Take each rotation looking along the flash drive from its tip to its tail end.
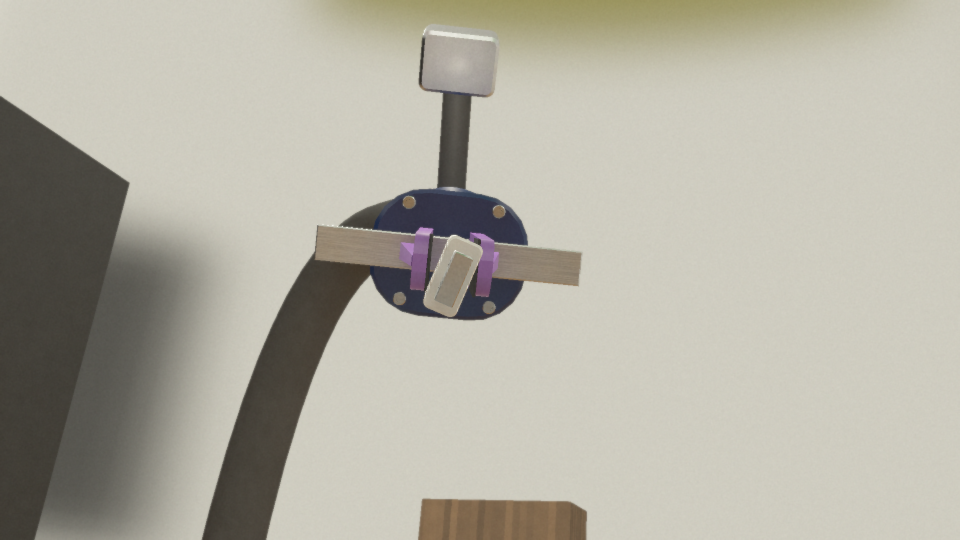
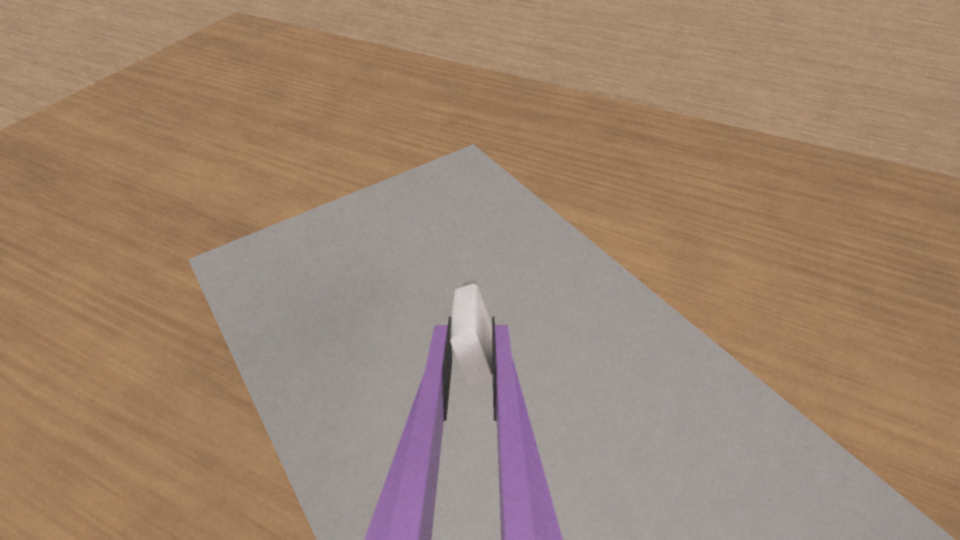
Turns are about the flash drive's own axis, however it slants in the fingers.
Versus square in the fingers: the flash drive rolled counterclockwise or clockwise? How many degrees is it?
Clockwise, 18°

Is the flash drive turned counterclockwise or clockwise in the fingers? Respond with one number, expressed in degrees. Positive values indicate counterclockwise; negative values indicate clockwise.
-18
